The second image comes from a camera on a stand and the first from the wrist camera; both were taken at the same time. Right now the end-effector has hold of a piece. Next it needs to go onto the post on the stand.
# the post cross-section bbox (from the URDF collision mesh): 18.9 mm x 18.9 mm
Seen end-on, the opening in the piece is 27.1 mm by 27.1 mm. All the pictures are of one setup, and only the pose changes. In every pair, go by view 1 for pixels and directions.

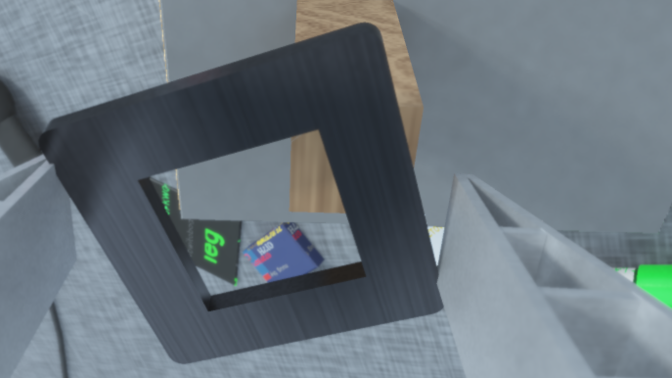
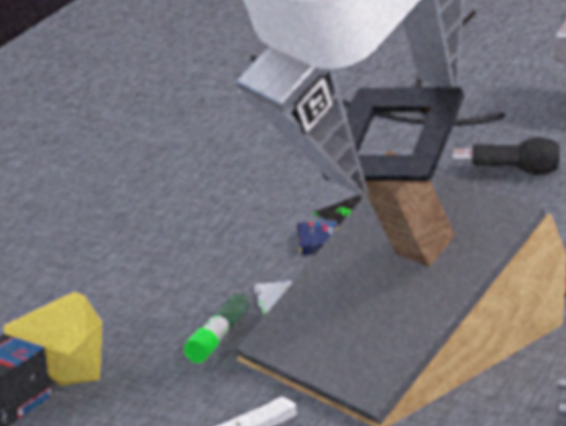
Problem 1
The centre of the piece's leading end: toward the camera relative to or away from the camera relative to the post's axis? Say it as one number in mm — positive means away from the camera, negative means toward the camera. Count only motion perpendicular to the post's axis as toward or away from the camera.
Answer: 7.0
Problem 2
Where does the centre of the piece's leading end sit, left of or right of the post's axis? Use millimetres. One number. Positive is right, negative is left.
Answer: -14.3
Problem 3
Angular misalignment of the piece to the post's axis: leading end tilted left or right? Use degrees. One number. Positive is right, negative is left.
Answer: 0
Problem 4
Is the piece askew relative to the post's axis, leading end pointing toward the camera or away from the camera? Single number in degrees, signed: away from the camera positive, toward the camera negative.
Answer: 0
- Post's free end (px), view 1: [352, 162]
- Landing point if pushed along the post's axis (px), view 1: [260, 200]
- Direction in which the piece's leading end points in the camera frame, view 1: [0.04, -0.63, 0.78]

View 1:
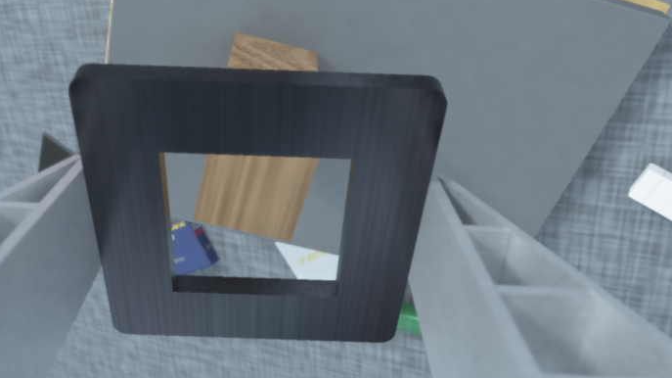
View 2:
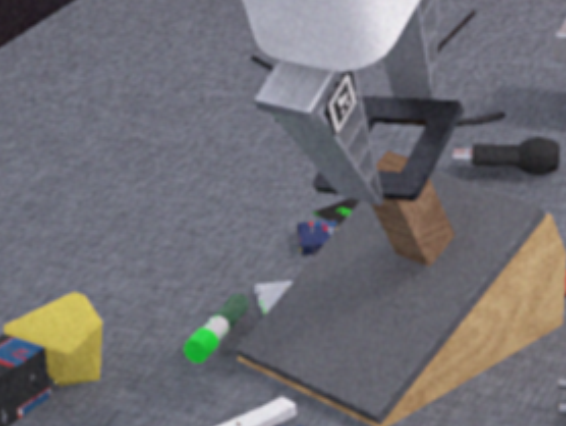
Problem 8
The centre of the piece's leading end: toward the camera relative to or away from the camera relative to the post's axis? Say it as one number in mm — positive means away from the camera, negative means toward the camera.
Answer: -6.1
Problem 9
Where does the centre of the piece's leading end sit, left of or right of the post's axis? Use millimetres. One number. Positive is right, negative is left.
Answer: 1.0
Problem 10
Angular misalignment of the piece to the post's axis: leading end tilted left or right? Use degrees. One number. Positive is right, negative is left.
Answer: -2
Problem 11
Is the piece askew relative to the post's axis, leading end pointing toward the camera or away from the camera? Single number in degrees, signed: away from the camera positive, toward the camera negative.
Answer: -3
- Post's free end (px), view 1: [253, 190]
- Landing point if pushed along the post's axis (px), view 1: [262, 161]
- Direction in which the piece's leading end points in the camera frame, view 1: [0.02, -0.67, 0.74]

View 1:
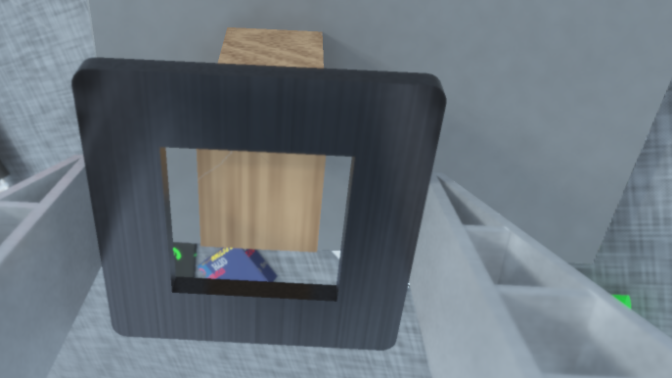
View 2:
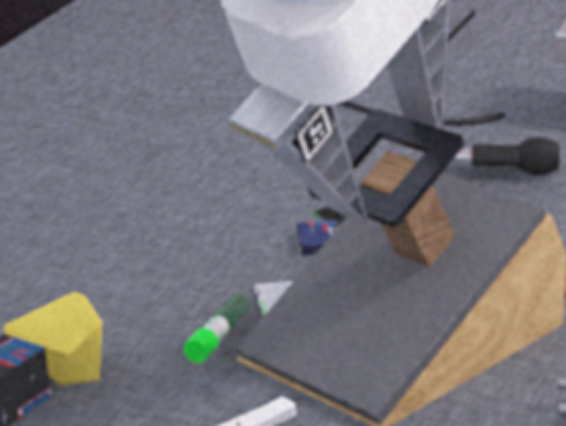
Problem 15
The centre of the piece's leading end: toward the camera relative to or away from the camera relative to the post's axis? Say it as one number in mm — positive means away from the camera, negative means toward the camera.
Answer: 2.6
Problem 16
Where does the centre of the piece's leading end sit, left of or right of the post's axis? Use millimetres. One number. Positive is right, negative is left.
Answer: -0.2
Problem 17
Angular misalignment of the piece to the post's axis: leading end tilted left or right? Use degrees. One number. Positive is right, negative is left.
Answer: 0
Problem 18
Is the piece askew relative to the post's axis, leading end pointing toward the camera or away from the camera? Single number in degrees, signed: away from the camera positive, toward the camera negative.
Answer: 0
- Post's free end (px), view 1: [259, 200]
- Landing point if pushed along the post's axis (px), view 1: [257, 214]
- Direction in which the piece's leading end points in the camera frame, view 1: [0.04, -0.63, 0.78]

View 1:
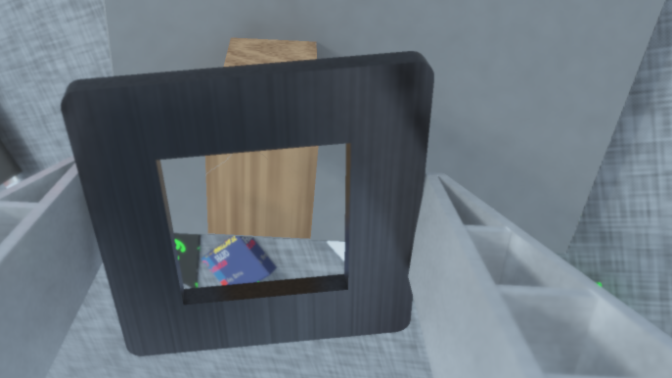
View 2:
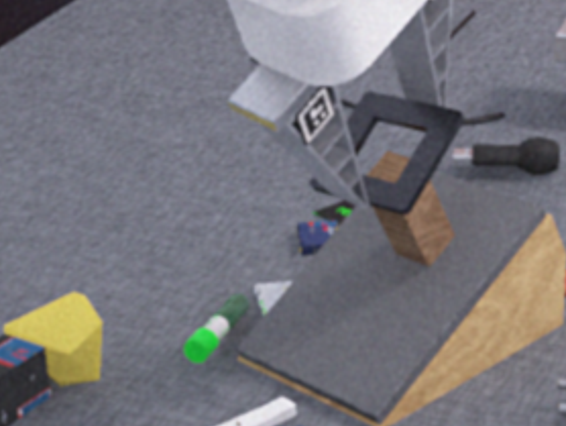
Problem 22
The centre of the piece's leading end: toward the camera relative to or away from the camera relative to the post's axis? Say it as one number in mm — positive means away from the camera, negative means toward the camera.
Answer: -4.6
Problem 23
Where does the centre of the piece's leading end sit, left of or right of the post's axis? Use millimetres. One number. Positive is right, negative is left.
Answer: 0.2
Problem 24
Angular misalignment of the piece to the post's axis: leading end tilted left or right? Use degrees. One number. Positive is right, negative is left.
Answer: -7
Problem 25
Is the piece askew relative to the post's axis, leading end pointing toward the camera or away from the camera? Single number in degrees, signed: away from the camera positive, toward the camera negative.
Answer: 1
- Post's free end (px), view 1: [260, 192]
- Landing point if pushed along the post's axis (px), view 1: [263, 170]
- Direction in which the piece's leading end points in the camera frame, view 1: [-0.08, -0.62, 0.78]

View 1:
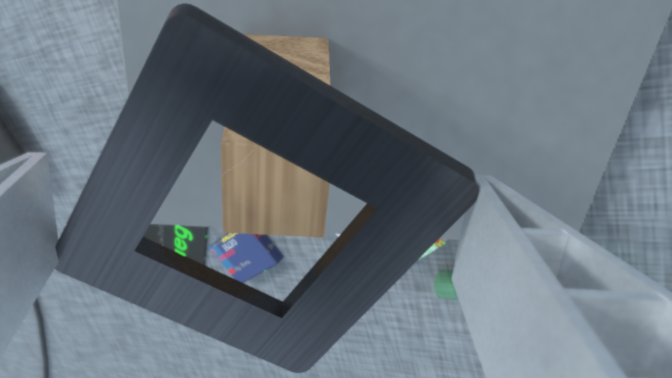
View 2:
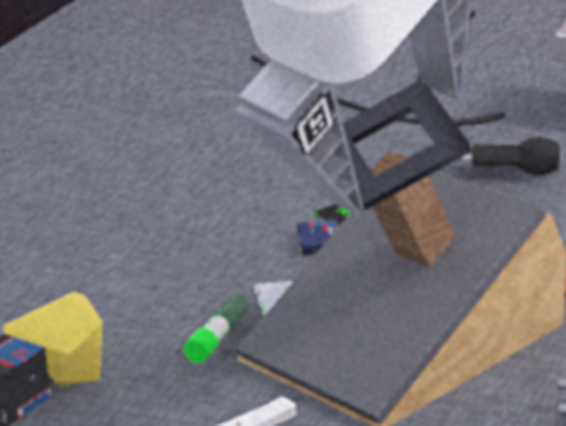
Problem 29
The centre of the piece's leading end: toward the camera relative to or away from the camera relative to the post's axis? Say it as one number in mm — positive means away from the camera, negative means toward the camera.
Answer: -5.8
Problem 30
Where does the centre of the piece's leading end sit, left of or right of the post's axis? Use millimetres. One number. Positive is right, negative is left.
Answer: -3.3
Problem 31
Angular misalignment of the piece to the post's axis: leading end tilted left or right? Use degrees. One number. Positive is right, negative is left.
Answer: 0
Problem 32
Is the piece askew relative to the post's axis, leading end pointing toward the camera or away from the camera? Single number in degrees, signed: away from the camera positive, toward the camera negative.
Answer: 0
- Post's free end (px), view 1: [275, 193]
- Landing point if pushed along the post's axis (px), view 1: [258, 164]
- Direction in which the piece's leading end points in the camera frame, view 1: [0.05, -0.65, 0.76]

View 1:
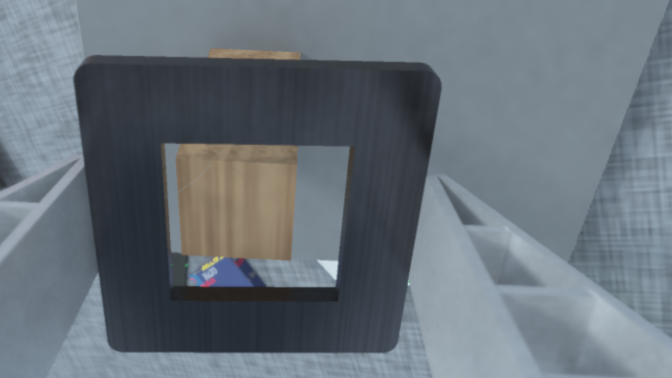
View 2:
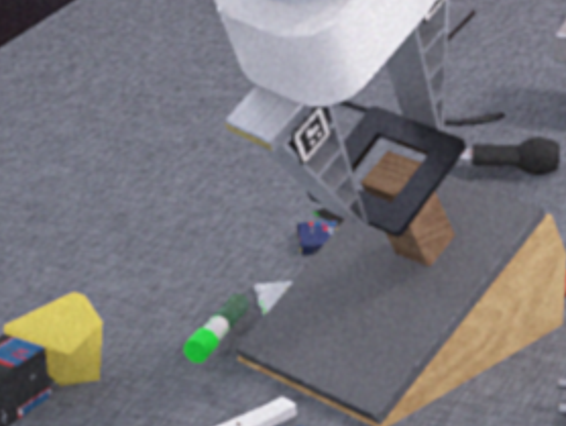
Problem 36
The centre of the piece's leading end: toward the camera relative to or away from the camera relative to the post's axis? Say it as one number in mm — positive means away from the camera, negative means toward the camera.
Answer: -3.1
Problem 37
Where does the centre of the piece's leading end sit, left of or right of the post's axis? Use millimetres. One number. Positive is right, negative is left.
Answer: 3.2
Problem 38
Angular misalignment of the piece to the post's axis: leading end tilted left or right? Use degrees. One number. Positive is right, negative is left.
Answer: -4
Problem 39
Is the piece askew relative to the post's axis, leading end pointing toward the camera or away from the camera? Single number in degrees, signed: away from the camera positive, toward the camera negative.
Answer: 6
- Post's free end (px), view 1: [236, 212]
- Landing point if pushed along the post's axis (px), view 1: [258, 199]
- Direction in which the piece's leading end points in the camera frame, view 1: [-0.03, -0.54, 0.84]
